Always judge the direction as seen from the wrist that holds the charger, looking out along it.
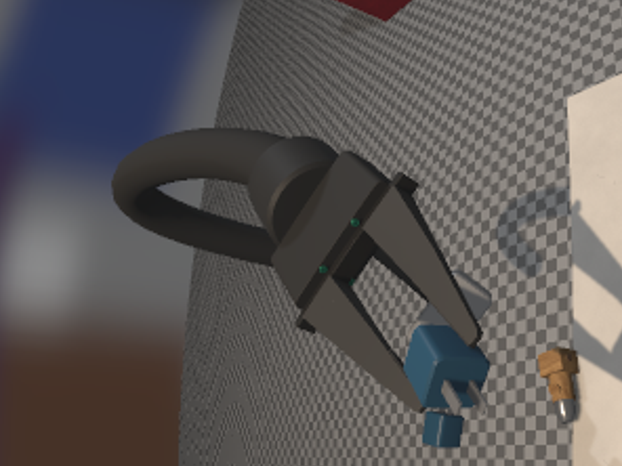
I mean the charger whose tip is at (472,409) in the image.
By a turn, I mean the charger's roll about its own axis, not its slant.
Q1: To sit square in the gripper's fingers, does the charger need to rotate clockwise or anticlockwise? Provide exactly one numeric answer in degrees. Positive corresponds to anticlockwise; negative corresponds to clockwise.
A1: +23

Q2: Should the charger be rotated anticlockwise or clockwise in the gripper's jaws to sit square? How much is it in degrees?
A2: anticlockwise, 23°
